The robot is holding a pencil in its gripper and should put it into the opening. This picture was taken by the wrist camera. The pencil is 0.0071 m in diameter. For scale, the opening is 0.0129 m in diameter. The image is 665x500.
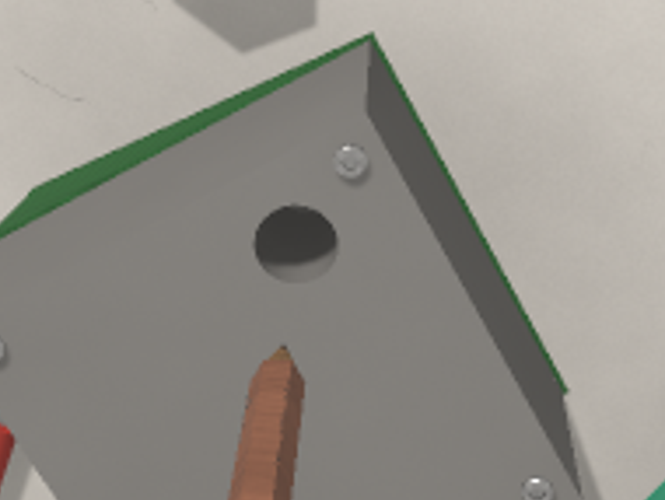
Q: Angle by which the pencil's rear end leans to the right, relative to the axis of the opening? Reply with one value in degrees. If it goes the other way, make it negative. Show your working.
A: Leading end at (283, 347)
30 mm back along its center line: (267, 447)
If it were straight, that would be at (268, 448)
The difference has a component of 0.6 px to the left
At about 8.39 px/mm, that's 0.6 / 8.39 = 0.1 mm
Its rear end leans asin(0.1 / 30) = 0° that way
=> 0
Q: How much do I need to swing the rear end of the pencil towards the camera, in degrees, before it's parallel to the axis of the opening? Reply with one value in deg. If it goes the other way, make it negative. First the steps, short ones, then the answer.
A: If it were straight, the pencil would be seen about 24° from end-on
It's seen about 24° from end-on
Its rear end leans 24 - 24 = 0°
=> 0
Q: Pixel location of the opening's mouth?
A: (296, 244)
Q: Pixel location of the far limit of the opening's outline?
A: (290, 283)
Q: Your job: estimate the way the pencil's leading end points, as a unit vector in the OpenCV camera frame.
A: [0.10, -0.42, 0.90]
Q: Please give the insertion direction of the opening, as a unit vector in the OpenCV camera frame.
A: [0.10, -0.42, 0.90]
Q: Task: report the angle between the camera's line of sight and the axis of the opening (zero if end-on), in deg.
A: 21°
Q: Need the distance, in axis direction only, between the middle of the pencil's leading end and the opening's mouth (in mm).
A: 37.6 mm
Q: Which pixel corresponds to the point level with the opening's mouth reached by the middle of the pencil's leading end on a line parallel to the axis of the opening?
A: (298, 248)
